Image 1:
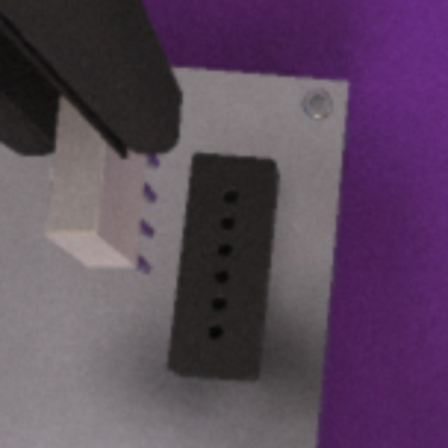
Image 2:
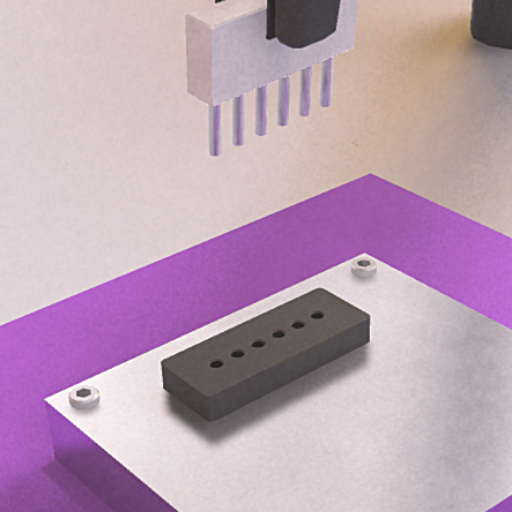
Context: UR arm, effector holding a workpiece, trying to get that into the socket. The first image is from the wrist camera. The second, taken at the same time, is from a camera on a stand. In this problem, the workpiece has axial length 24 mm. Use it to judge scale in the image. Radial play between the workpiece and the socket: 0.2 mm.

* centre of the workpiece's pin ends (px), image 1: [151, 180]
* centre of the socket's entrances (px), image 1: [222, 262]
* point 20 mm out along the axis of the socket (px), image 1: [204, 231]
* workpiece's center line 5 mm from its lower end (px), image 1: [139, 166]
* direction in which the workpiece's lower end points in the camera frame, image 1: [0.07, 0.22, 0.97]
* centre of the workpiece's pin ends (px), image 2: [271, 128]
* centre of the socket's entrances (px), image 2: [268, 338]
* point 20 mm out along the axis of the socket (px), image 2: [264, 247]
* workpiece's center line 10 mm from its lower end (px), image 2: [273, 73]
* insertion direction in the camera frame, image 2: [0.02, 0.80, 0.60]
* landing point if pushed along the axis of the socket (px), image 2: [278, 345]
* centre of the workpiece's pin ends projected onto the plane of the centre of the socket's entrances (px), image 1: [205, 261]
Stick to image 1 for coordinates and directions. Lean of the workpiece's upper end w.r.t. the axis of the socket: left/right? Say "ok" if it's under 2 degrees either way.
left
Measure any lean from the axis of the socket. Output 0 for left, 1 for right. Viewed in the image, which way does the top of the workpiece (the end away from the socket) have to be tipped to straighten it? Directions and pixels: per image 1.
1
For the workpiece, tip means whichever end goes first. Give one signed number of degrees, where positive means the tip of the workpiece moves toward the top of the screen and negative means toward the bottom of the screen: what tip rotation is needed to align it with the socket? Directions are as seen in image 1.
2
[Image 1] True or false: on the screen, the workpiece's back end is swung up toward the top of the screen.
True
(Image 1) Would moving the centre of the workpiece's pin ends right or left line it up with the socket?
right
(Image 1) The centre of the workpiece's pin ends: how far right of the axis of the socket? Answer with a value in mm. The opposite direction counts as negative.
-3.1
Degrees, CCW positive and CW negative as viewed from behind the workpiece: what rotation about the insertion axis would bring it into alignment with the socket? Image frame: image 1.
-3°
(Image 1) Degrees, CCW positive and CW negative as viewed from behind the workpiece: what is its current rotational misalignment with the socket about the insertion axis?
3°
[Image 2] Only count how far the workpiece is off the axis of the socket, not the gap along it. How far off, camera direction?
2.4 mm too close to the camera.
